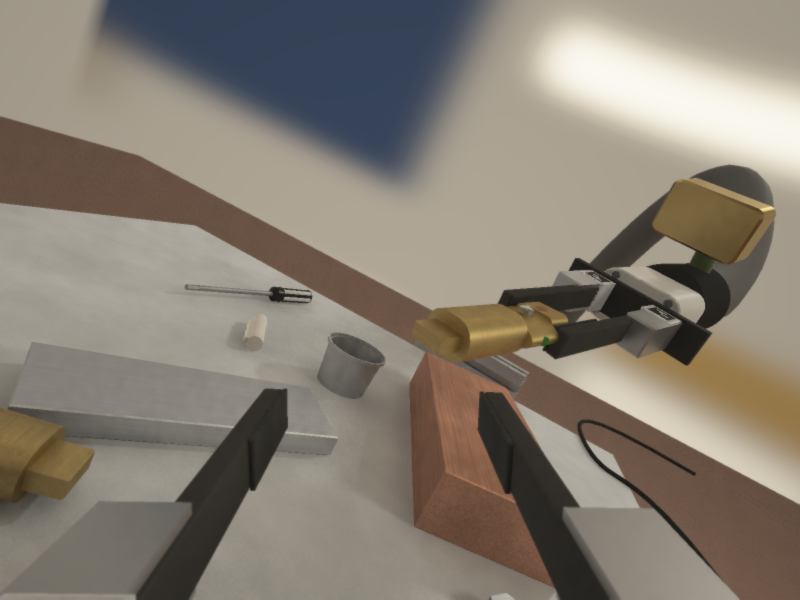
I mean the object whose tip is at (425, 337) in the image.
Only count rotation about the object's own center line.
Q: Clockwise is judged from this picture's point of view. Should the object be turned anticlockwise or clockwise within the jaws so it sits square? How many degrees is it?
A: clockwise, 8°
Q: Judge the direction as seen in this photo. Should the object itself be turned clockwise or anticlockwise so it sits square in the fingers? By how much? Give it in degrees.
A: clockwise, 8°
